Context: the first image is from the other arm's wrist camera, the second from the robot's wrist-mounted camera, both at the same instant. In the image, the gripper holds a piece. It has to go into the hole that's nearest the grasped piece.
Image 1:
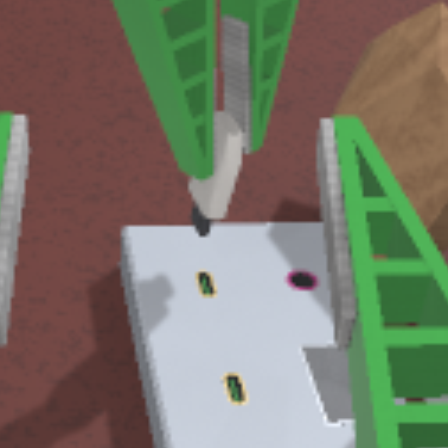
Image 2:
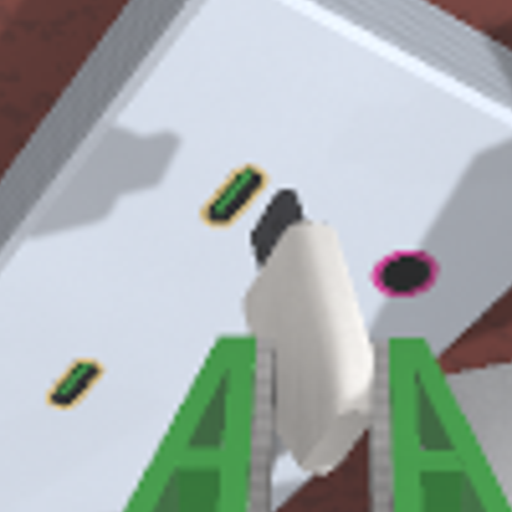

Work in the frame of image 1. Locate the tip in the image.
(198, 227)
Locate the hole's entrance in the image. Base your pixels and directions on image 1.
(206, 284)
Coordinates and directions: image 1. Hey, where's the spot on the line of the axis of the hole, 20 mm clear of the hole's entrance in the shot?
(214, 214)
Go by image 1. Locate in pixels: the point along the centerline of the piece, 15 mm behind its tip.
(214, 174)
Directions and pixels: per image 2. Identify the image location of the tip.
(272, 214)
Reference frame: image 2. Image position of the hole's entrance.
(234, 197)
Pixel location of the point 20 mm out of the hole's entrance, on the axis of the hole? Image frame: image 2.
(247, 332)
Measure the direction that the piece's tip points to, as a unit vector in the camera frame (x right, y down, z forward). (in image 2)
[-0.27, -0.82, 0.50]
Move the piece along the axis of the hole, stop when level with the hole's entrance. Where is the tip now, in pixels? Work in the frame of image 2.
(264, 143)
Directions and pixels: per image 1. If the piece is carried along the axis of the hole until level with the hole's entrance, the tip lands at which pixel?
(194, 263)
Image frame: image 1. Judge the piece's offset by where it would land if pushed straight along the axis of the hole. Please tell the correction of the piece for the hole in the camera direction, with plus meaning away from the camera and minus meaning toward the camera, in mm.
-7.6 mm
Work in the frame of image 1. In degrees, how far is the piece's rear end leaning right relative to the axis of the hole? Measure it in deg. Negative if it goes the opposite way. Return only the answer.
9
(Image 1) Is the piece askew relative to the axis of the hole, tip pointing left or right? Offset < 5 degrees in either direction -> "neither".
Left
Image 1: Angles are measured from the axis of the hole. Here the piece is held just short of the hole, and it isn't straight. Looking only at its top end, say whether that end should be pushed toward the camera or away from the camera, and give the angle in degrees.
Toward the camera, 2°
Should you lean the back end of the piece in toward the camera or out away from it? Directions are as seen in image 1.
toward
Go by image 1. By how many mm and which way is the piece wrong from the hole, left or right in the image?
3.2 mm left
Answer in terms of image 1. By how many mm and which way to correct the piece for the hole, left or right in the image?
3.2 mm right
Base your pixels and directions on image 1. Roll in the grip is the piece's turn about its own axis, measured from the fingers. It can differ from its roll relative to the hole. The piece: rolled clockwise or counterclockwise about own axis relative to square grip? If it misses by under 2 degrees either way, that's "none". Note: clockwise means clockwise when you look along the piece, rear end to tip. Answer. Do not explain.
Clockwise
